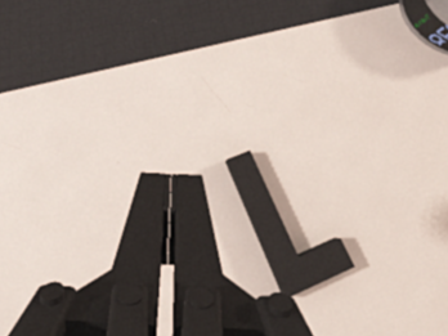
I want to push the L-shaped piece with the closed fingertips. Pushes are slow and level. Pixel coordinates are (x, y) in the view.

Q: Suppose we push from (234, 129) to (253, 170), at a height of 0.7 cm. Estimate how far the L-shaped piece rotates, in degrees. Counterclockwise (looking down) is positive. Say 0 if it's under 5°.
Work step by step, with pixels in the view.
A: In the view, it goes mostly down.
The center of mass is at (279, 229).
The push's line passes through the center of mass.
Pushing down, through the center of mass, slides it with almost no turn.
Answer: 0
